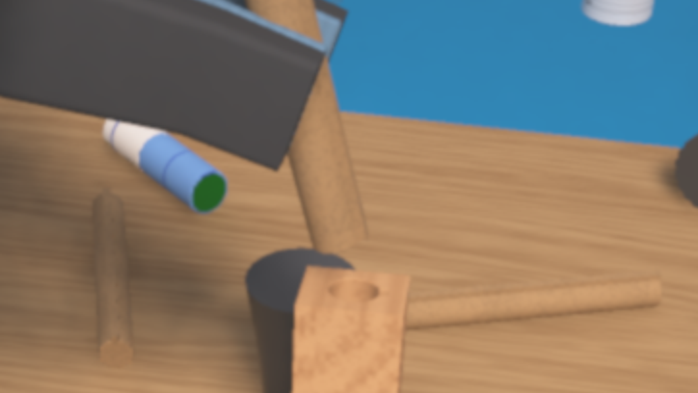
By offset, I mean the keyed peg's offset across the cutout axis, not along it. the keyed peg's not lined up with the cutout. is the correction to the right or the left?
to the right
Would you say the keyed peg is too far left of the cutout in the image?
Yes
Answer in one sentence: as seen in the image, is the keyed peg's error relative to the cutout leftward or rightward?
Its error is leftward.
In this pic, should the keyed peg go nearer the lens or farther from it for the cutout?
Nearer
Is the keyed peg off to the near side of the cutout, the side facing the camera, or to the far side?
far
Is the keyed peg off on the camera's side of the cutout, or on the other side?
the other side
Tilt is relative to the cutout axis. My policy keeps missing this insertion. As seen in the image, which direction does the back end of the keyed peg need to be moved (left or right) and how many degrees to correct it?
Right, 14 degrees
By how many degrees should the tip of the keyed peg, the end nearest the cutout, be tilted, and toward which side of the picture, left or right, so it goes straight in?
14° to the left
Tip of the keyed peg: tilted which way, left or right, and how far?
14° to the right
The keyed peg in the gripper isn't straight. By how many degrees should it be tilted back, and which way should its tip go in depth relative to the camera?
11°, tip toward the camera
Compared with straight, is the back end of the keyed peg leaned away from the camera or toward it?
Toward the camera
